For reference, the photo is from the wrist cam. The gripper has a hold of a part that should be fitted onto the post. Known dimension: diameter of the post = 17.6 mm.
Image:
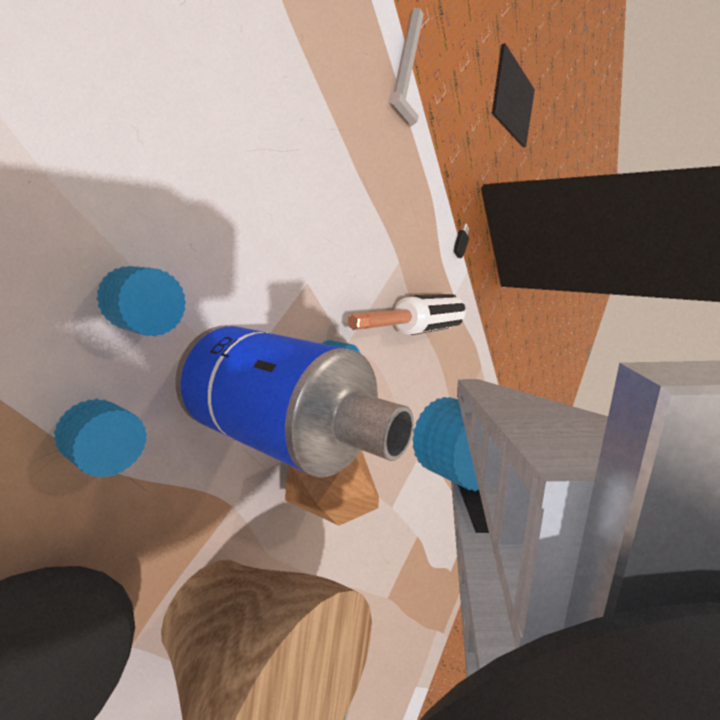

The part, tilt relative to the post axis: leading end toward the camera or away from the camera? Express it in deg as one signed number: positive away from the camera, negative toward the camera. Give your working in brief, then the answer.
If it were straight, the part would be seen about 67° from end-on
It's seen about 46° from end-on
Its back end leans 67 - 46 = 21° toward the camera, so its leading end points away from the camera
Answer: 21
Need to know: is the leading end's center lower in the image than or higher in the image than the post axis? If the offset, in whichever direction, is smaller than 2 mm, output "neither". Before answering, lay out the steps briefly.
Leading end at (441, 434), post at (399, 433)
Gap along the axis ≈ 12.6 mm
Pushed straight on, it lands at (405, 422)
Its miss has a component of 12.0 px up in the image
Scale that way ≈ 3.24 px/mm
Offset = 12.0 / 3.24 = 3.7 mm
Answer: Higher
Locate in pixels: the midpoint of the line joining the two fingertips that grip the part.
(463, 432)
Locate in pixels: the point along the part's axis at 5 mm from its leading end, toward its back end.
(454, 438)
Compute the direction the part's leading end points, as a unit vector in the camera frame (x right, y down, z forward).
[-0.53, -0.12, 0.84]
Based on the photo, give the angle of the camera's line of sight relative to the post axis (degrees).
62 degrees
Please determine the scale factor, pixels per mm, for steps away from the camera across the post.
1.5
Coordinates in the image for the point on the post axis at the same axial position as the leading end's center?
(436, 445)
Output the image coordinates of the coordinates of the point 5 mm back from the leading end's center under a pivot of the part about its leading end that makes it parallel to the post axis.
(457, 438)
